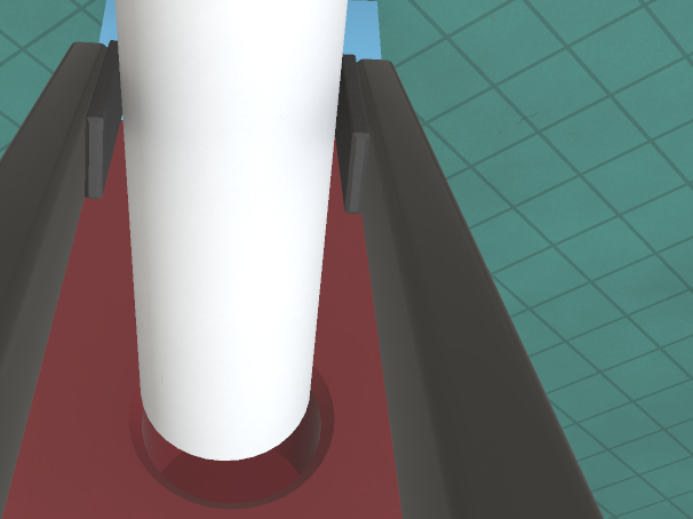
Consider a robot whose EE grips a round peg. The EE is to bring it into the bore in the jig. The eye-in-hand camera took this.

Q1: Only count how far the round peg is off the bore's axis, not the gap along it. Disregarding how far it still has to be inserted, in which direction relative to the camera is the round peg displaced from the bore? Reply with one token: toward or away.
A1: toward

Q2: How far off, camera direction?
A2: 1 mm too close to the camera.

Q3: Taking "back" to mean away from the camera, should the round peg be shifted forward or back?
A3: back

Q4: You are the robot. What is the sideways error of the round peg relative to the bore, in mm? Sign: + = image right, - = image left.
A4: -1 mm

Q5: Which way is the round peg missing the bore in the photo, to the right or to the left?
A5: It's missing it to the left.

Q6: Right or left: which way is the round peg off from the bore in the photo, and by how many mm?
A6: Left, 1 mm
